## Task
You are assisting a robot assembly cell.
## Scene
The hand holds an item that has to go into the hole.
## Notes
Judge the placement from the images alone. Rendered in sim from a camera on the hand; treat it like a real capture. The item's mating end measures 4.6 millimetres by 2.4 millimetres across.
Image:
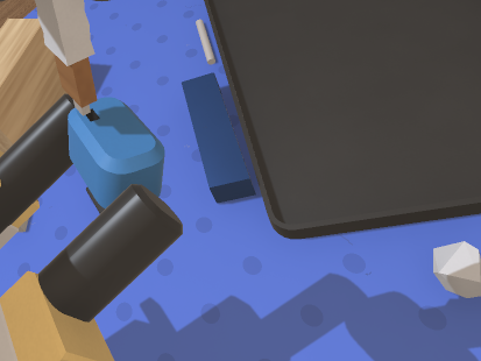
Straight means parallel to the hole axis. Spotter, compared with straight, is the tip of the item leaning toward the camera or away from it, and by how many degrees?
Away from the camera, 3°
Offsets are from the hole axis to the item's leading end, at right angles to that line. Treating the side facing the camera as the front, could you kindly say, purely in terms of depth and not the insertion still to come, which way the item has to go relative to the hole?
Toward the back
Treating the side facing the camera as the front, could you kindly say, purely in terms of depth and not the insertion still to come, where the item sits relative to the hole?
In front of it
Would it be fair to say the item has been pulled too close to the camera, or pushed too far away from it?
pulled
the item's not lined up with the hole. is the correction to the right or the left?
to the right
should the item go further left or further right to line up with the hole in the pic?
further right
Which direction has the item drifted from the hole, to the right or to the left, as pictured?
It has drifted to the left.
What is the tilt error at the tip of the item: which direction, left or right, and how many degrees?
Right, 9°
